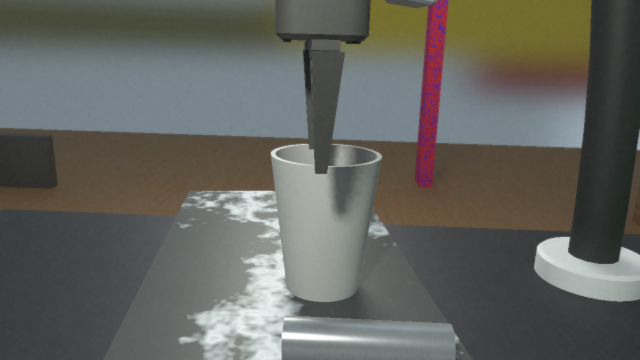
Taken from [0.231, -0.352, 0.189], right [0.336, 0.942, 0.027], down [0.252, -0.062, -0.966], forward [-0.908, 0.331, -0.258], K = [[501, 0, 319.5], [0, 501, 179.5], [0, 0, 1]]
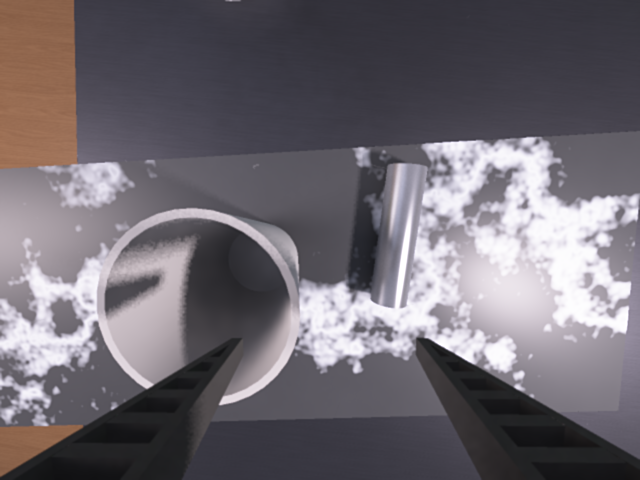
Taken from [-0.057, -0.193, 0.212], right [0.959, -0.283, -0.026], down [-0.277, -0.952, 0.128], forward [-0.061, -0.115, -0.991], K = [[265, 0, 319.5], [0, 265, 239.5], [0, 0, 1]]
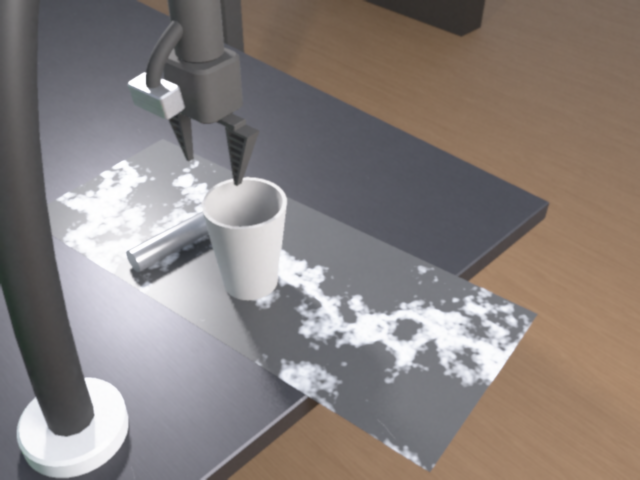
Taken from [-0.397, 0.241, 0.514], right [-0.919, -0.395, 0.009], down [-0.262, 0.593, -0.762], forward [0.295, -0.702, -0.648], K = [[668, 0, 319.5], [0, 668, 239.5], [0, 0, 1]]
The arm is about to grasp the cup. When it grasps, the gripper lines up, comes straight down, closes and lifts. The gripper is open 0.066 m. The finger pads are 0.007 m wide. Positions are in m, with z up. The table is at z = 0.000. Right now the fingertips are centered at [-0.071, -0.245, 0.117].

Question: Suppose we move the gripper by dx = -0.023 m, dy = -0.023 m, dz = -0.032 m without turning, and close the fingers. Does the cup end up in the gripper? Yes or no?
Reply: No

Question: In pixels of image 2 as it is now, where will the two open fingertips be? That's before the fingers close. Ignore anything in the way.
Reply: [234, 365] and [361, 365]

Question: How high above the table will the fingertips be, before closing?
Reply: 0.084 m
